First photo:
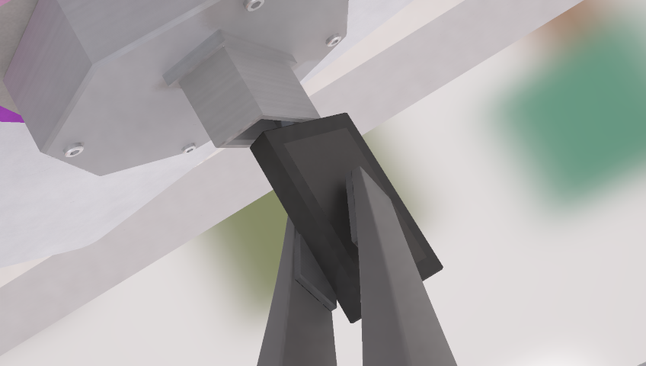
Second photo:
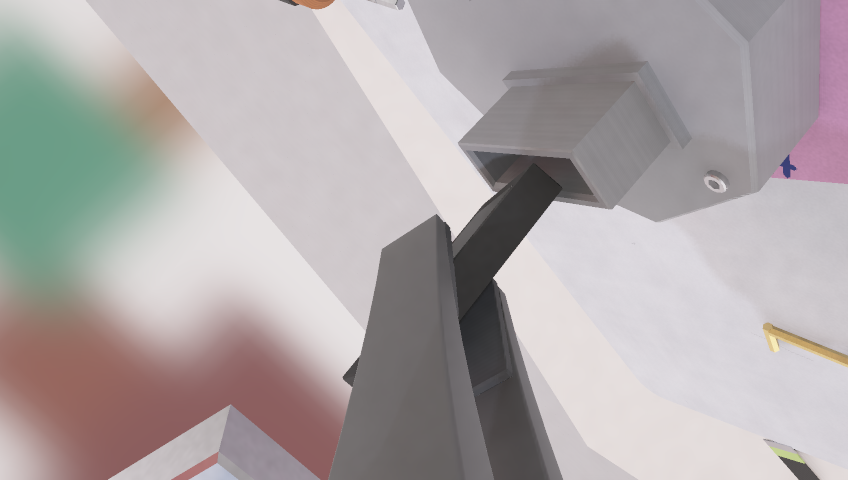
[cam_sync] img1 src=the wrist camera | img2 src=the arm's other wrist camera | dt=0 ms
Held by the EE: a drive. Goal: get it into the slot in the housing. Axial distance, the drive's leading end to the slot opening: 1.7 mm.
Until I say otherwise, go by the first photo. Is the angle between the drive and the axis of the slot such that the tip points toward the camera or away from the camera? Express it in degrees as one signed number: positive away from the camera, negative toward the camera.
4
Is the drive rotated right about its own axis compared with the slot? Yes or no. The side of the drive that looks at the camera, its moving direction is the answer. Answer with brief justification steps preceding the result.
Across its tip, its midline runs from (293, 135) to (306, 121)
Matched to the slot, that would run from (290, 135) to (309, 121)
So it's rolled about 25° left
So: no
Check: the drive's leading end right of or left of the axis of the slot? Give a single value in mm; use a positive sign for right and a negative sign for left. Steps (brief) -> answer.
Tip at (300, 128), slot at (274, 133)
Gap along the axis ≈ 1.7 mm
Pushed straight in, it lands at (297, 123)
Its miss has a component of 24.5 px right
Scale that way ≈ 3.59 px/mm
Offset = 24.5 / 3.59 = 6.8 mm
So: 6.8
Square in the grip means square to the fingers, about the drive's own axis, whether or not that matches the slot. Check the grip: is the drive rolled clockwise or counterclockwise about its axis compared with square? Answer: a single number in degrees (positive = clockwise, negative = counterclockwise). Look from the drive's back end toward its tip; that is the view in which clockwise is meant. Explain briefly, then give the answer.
Across its tip, its midline runs from (293, 135) to (306, 121)
Square in the fingers, that would run from (290, 135) to (309, 121)
So it's rolled about 25° counterclockwise
So: -25
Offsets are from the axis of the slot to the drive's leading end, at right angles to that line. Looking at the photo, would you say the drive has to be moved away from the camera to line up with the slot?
No
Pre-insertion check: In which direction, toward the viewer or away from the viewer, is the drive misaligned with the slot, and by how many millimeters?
Away from the viewer, 3.3 mm
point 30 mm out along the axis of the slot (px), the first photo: (329, 227)
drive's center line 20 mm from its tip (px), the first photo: (336, 188)
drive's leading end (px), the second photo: (520, 195)
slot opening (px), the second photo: (527, 174)
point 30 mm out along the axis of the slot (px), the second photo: (433, 276)
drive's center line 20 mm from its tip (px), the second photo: (466, 263)
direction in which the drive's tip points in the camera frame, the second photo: [0.61, -0.73, 0.31]
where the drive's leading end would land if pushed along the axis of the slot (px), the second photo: (525, 190)
